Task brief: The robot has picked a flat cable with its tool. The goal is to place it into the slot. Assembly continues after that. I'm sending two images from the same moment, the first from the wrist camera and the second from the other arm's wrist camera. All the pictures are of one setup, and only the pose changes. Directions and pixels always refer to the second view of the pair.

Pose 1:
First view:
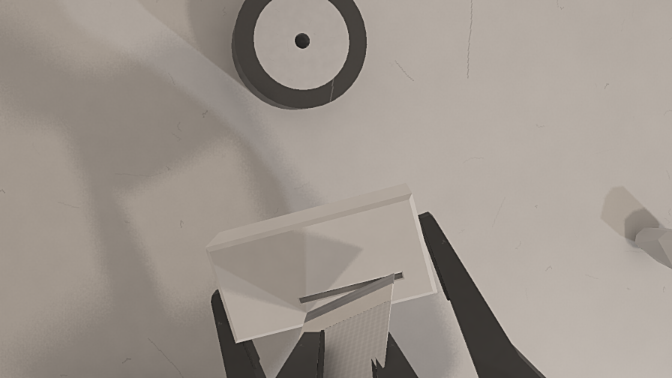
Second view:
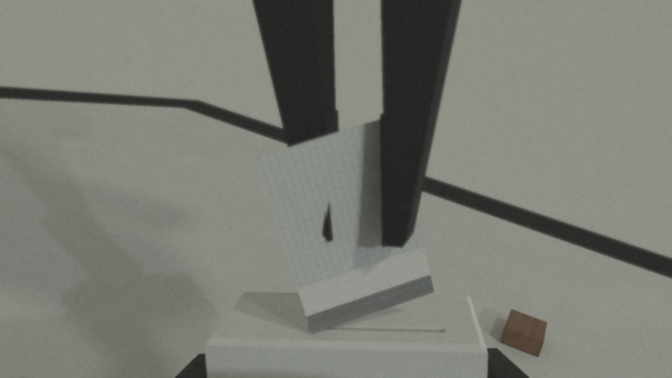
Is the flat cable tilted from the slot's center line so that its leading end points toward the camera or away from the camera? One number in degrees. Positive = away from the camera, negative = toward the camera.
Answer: 13
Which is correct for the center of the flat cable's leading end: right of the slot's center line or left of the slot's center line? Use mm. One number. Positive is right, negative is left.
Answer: -0.3
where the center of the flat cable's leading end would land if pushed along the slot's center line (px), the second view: (373, 328)
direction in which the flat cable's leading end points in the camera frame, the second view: [0.24, 0.89, 0.38]

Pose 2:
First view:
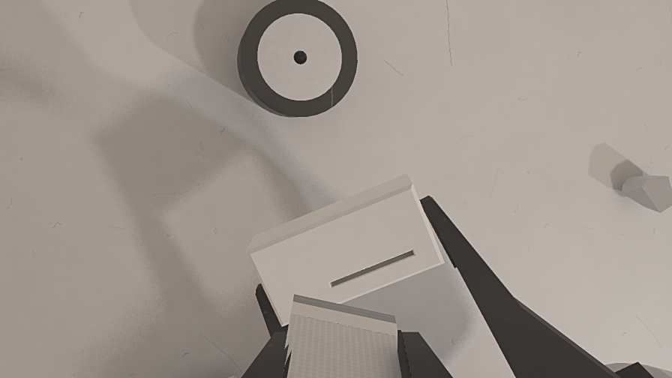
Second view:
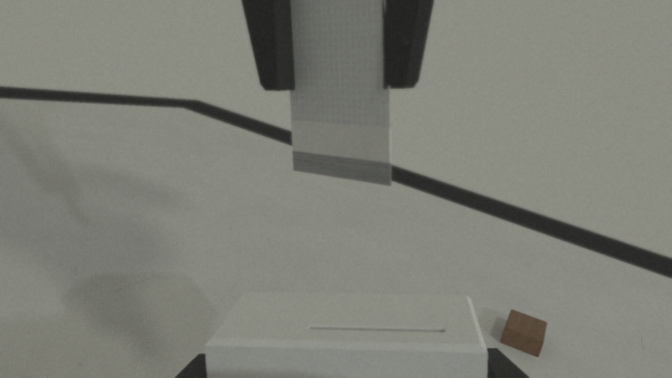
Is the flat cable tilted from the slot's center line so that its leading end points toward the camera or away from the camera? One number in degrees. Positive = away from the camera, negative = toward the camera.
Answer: 2
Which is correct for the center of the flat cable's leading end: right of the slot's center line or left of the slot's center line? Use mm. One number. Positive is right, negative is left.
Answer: -6.3
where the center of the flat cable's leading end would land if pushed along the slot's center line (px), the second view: (342, 318)
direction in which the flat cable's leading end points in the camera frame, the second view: [0.03, 0.97, 0.23]

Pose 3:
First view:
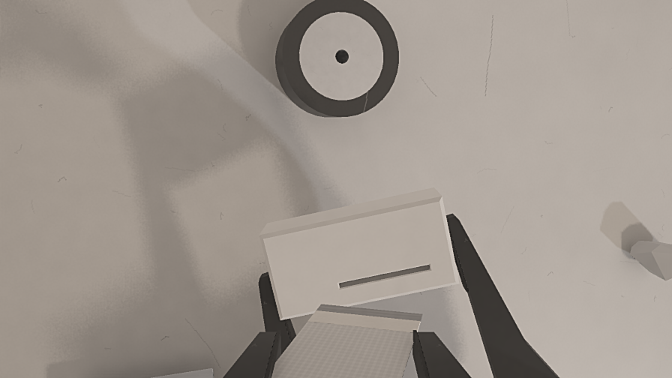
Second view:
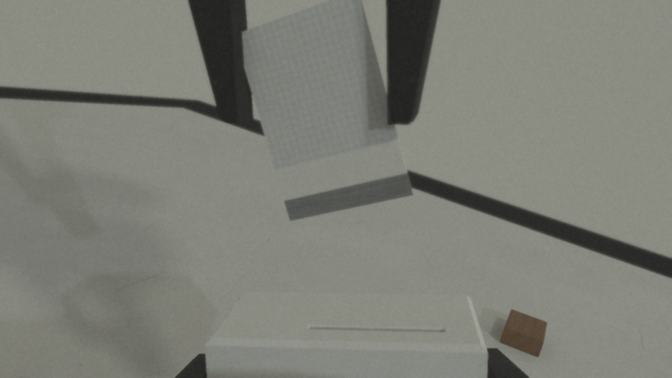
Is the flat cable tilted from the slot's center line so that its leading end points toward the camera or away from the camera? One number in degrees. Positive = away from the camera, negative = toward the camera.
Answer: -2
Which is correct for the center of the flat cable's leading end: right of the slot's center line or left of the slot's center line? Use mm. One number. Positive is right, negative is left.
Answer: -4.4
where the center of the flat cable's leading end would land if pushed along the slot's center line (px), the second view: (351, 326)
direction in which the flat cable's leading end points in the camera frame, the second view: [0.27, 0.95, 0.14]

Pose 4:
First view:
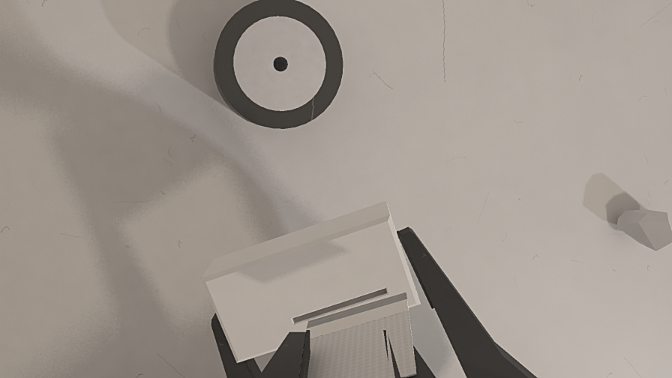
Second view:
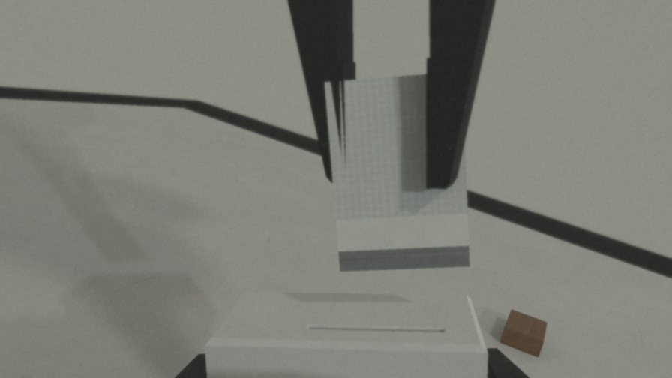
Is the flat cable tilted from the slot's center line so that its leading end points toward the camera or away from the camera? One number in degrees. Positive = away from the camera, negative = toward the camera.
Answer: -1
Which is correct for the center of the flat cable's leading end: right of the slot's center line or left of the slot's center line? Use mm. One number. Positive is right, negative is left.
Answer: 5.4
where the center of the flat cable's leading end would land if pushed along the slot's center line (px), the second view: (404, 322)
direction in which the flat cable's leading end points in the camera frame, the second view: [0.08, 0.98, 0.17]
